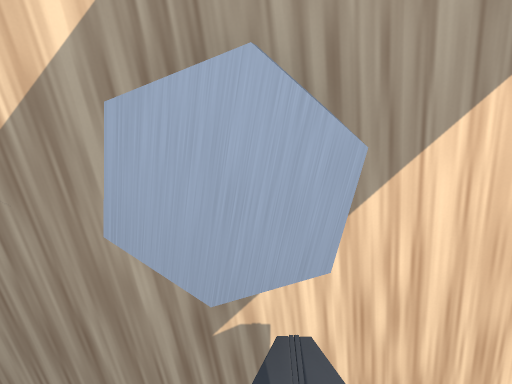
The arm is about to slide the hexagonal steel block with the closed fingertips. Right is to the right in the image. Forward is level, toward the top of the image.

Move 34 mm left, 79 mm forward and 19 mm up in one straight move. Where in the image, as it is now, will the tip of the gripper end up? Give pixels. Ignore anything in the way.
(154, 141)

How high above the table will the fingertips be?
37 mm

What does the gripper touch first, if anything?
The hexagonal steel block

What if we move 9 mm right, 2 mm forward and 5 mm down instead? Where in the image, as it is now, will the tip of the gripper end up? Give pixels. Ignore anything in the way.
(317, 338)
